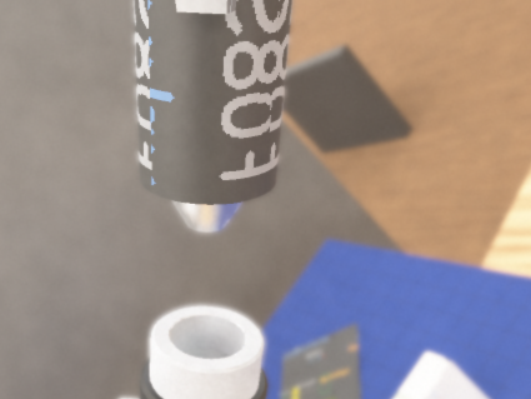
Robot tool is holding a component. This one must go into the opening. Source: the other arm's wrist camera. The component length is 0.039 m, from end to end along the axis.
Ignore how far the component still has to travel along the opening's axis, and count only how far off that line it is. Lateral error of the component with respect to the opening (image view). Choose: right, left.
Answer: Left

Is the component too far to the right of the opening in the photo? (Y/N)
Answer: N

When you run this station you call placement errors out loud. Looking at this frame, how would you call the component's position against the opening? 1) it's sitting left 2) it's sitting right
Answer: 1

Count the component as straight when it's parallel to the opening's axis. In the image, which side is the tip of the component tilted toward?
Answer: Right

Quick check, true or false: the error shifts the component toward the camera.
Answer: False

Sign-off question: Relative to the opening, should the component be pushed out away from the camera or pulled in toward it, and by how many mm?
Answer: In toward the camera, 1 mm

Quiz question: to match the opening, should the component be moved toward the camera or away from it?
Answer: Toward it
